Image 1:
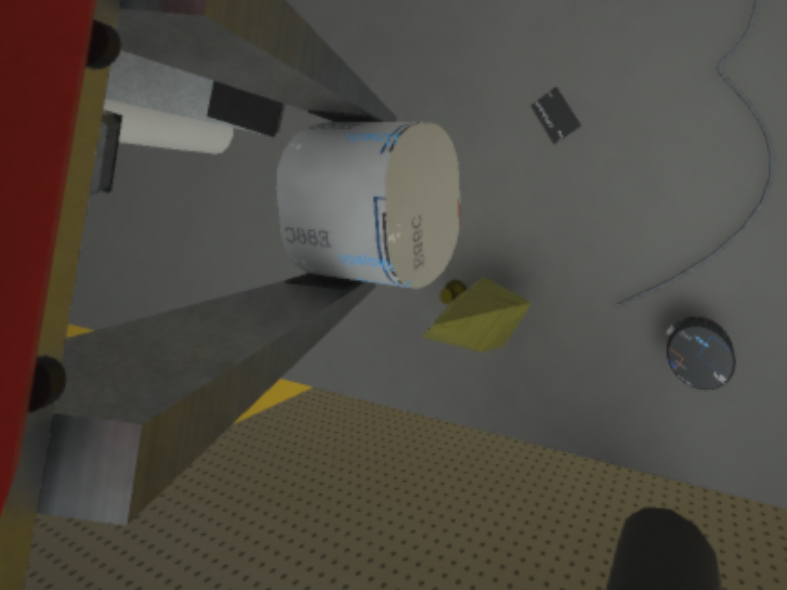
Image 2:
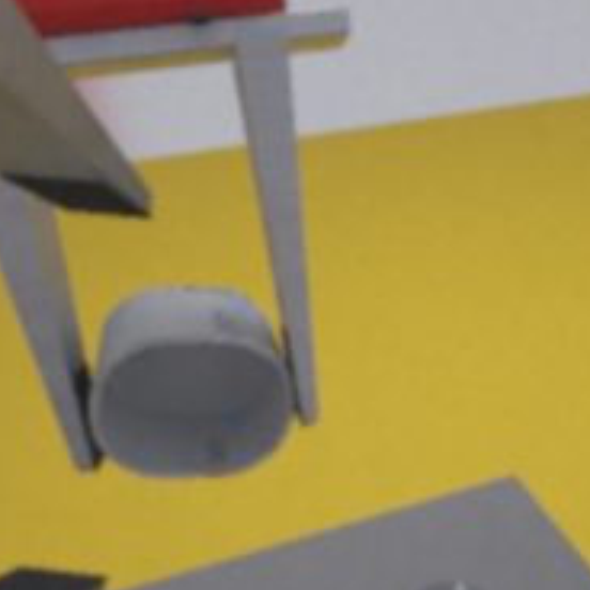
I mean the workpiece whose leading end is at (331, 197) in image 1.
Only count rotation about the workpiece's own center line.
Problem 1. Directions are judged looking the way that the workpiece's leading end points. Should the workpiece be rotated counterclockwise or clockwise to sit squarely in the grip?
Clockwise
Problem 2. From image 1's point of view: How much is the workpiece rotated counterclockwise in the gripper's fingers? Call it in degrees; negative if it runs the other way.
13
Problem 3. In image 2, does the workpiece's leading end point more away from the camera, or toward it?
Toward
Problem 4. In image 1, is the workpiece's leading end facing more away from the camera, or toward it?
Away
